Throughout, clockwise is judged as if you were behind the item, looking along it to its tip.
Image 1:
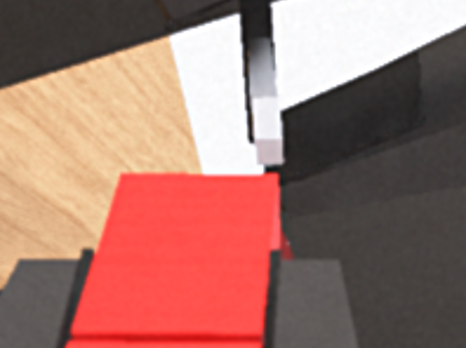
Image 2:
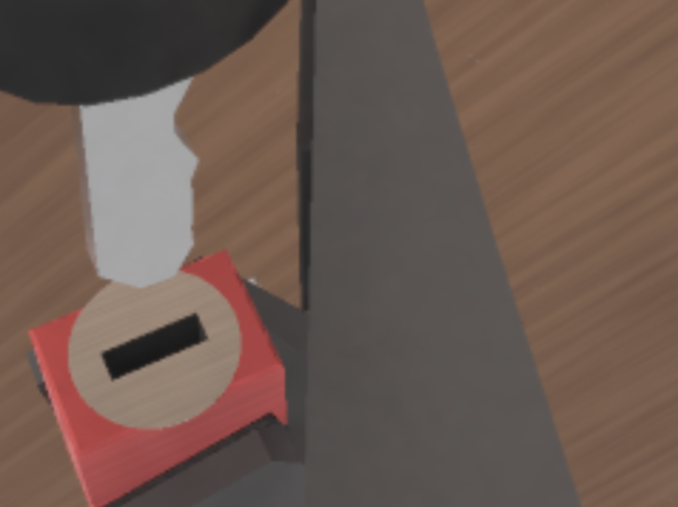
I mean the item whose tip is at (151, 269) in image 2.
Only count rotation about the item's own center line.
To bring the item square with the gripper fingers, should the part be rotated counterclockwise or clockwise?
Clockwise
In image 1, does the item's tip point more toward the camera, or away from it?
Toward
